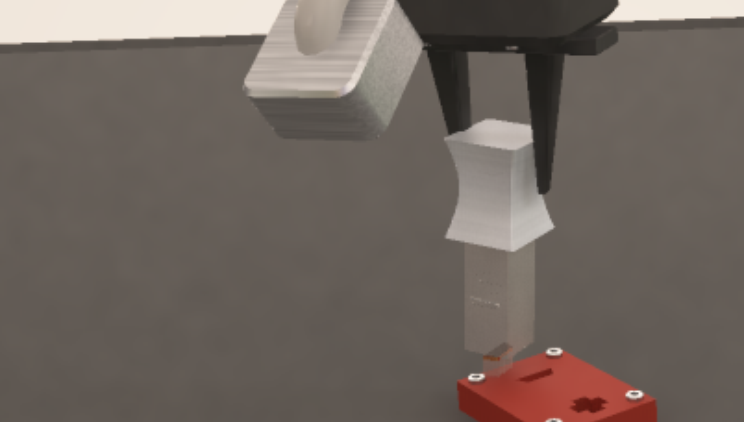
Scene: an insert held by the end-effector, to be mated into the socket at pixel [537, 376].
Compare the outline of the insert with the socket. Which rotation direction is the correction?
Clockwise
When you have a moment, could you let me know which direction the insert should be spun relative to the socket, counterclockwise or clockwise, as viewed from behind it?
Clockwise
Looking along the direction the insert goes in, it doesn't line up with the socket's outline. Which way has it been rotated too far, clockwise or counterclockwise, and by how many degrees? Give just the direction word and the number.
counterclockwise 27
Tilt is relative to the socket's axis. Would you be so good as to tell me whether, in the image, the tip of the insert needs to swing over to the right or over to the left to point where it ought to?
It needs to swing 4° over to the right.
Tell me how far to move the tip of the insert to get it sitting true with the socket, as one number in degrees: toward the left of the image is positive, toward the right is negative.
-4°
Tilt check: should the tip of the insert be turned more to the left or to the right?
right
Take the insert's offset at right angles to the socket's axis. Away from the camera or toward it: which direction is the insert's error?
Away from the camera.
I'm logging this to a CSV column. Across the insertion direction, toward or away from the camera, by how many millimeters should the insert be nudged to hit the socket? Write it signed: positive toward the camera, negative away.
3.7
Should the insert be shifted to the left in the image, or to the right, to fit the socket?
It should be shifted to the right.
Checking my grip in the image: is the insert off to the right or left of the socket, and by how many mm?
Left, 14.0 mm
